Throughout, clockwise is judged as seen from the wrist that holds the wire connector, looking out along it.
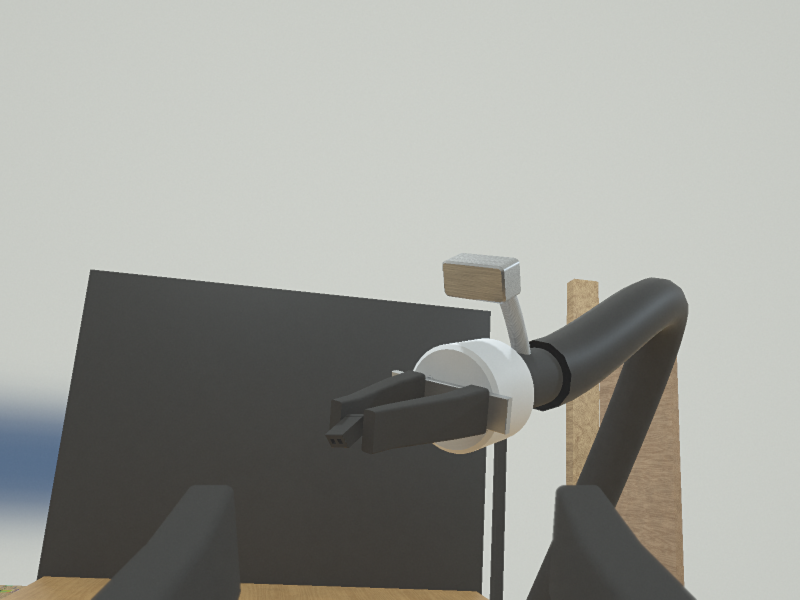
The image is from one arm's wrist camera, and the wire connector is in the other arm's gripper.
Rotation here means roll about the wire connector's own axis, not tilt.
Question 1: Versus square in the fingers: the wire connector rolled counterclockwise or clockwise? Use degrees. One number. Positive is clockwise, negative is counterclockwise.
+16

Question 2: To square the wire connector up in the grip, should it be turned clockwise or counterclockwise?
counterclockwise
